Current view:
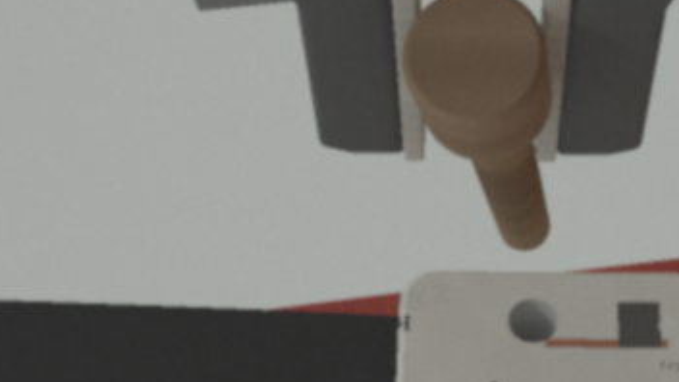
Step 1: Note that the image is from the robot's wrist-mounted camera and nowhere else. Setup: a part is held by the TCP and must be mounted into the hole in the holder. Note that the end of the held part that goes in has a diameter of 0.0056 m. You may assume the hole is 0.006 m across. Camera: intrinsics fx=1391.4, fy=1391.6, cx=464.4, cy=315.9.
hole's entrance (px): (532, 320)
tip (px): (524, 225)
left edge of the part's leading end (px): (498, 224)
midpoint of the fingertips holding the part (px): (480, 133)
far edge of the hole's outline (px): (534, 298)
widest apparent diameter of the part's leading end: 52 px
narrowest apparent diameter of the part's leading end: 50 px
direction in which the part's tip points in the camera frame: [0.10, 0.14, 0.98]
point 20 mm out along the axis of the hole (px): (540, 233)

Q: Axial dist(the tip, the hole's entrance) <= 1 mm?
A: no
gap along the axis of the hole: 19.3 mm
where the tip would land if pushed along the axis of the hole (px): (519, 311)

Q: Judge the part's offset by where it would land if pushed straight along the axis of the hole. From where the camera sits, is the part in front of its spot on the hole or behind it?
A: behind

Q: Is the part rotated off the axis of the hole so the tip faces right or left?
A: right

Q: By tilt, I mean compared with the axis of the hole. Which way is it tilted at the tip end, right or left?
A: right

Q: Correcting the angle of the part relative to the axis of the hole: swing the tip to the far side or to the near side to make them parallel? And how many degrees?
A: 20° to the near side
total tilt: 21°
